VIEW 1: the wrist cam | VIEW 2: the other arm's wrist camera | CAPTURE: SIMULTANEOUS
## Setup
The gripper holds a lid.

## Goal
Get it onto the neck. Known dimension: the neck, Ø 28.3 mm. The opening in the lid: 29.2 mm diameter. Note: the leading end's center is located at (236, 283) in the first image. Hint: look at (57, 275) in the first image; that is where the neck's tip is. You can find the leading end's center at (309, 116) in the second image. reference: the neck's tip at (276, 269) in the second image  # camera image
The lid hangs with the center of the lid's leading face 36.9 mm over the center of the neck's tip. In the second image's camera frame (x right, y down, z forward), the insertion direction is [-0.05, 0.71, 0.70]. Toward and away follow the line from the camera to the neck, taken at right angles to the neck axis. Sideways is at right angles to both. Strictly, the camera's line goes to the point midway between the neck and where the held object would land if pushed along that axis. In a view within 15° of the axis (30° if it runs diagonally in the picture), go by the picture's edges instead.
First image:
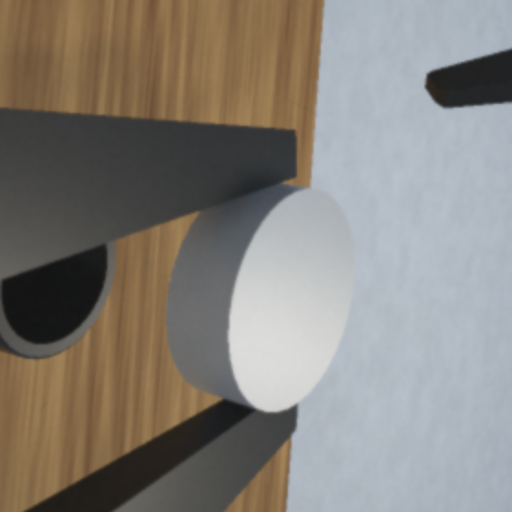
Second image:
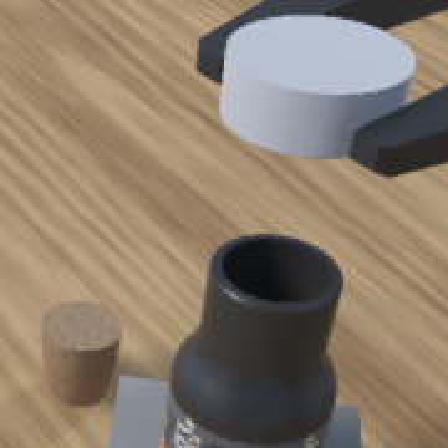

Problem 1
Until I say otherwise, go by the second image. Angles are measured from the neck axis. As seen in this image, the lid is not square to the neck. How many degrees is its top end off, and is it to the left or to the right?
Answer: 2 degrees, to the left
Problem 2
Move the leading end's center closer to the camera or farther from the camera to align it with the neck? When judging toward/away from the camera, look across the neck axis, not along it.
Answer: farther
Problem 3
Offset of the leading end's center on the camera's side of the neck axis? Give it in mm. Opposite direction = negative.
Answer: 5.1
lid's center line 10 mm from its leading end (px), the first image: (288, 295)
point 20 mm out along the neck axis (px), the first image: (140, 293)
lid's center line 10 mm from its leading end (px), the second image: (318, 62)
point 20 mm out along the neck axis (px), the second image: (294, 184)
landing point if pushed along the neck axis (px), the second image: (274, 283)
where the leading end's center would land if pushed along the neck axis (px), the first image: (75, 251)
